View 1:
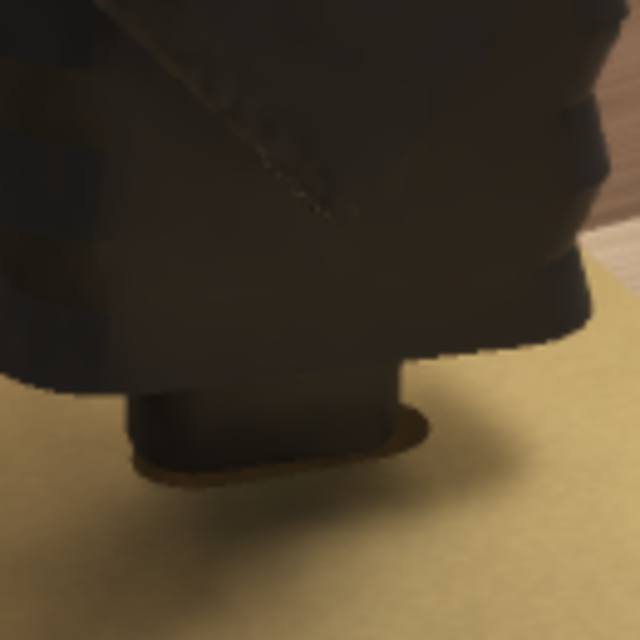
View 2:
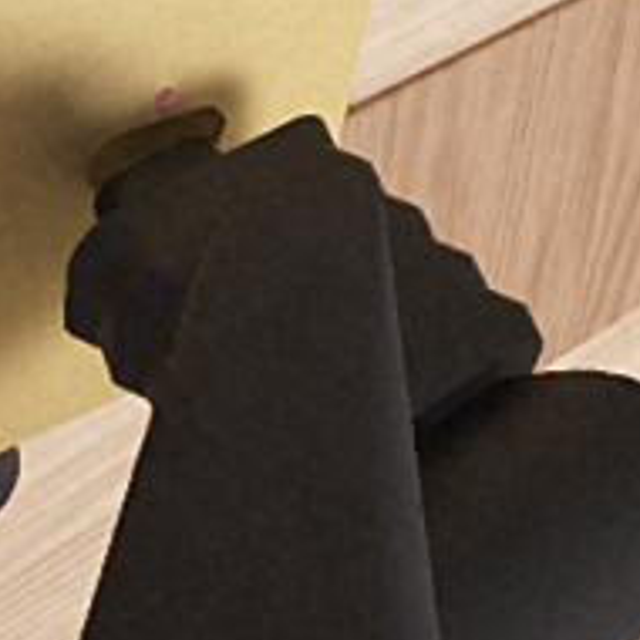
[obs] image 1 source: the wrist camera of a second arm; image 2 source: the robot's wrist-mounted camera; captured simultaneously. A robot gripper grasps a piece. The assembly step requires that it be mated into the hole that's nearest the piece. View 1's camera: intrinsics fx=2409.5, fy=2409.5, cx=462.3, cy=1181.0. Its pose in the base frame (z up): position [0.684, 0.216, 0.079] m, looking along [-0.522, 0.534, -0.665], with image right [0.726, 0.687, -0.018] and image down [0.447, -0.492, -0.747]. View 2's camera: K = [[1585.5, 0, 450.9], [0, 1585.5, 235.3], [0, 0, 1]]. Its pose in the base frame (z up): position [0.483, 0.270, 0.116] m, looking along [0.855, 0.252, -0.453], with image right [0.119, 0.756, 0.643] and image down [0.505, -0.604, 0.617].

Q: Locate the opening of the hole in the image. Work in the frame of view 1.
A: (282, 442)
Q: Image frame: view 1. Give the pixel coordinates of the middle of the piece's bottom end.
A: (264, 437)
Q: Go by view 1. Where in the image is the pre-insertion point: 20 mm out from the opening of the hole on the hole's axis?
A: (250, 3)
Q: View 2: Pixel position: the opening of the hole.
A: (157, 149)
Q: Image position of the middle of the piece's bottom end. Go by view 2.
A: (150, 175)
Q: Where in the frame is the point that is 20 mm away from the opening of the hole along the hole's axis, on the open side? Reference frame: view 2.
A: (288, 287)
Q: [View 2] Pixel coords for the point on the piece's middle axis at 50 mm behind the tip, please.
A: (537, 561)
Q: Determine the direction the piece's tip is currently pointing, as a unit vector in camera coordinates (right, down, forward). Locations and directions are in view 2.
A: [-0.69, -0.63, 0.36]
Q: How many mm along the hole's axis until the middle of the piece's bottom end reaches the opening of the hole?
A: 1 mm
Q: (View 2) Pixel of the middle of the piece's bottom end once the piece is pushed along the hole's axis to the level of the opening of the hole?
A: (143, 167)
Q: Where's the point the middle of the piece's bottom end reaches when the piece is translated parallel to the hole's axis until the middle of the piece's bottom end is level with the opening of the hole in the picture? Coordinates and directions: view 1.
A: (266, 460)
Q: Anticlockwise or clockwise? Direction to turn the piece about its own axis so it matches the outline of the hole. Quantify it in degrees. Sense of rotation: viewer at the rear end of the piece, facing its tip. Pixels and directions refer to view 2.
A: Clockwise, 4.5°
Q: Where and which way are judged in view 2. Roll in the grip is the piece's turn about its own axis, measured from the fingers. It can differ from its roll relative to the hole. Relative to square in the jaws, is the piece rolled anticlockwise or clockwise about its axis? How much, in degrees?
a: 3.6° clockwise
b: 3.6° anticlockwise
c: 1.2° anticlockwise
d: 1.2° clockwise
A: a
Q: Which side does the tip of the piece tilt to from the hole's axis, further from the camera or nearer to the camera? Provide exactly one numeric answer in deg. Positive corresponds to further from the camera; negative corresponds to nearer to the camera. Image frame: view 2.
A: -5.6
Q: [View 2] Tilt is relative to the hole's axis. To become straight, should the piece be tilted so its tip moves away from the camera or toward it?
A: It should be tilted so its tip moves away from the camera.
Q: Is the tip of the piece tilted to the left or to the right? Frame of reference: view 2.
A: The tip is tilted to the left.
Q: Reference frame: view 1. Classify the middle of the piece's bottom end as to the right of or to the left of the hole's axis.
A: Left
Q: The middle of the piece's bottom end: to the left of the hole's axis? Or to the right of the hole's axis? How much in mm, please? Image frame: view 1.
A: Left, 1 mm
